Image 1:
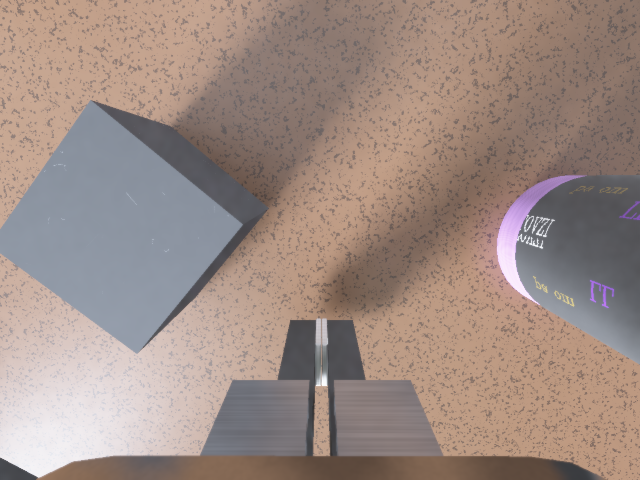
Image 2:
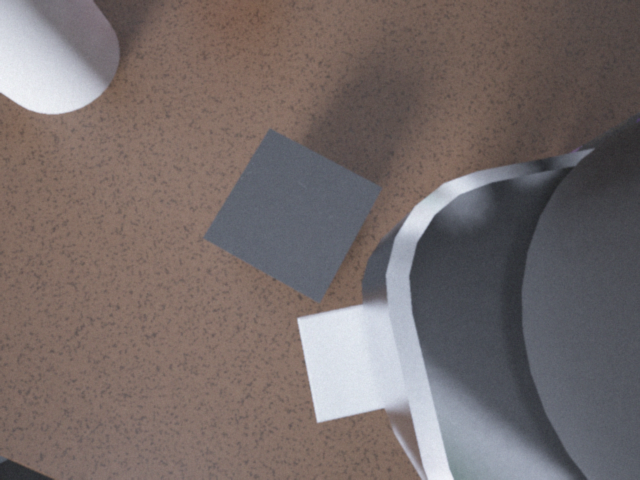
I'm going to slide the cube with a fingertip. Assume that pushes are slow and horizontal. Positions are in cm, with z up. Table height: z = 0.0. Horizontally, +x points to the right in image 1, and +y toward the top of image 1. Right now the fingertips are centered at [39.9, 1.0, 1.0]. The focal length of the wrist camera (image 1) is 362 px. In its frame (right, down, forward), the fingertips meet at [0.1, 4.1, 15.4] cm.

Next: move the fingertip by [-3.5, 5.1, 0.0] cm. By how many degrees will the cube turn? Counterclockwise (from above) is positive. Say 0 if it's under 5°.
28

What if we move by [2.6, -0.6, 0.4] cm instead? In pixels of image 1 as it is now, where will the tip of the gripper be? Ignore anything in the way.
[383, 354]

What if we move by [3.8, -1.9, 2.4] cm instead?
[423, 413]

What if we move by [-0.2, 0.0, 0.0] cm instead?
[316, 336]
